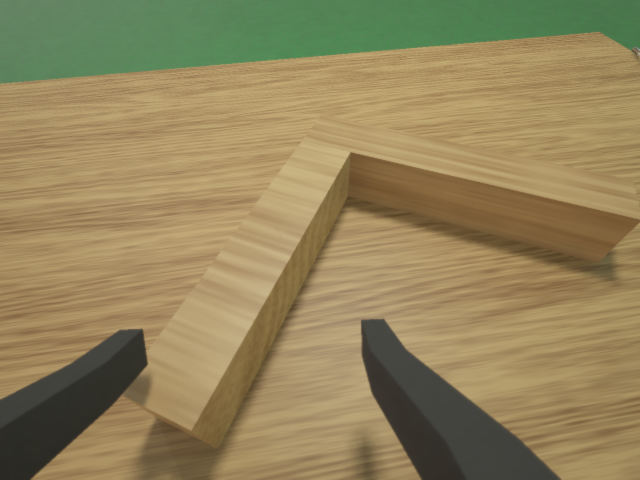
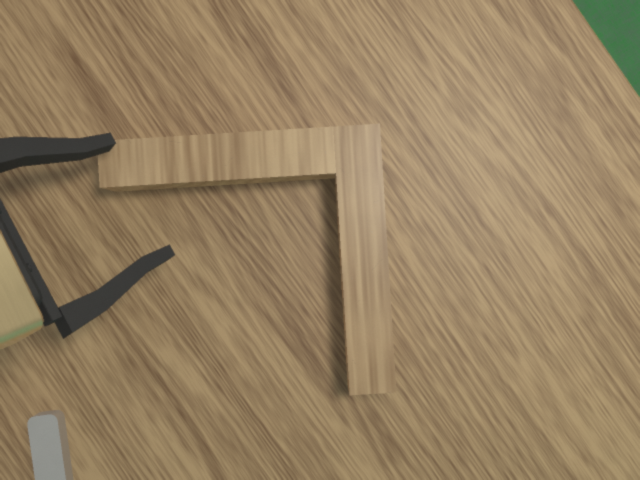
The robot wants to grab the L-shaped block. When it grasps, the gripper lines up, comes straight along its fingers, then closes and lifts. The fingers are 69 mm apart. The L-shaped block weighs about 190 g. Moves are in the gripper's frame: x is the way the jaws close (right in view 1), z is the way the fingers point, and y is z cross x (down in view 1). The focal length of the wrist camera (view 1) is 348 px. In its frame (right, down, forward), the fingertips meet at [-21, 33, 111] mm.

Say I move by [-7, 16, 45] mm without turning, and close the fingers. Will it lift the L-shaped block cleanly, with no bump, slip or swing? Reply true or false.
false

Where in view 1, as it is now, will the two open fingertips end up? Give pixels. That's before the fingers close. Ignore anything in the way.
[181, 331] and [333, 324]

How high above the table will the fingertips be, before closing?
6 mm

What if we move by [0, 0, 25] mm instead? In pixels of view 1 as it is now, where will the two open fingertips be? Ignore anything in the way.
[176, 315] and [352, 308]

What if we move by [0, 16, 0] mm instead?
[151, 391] and [361, 382]
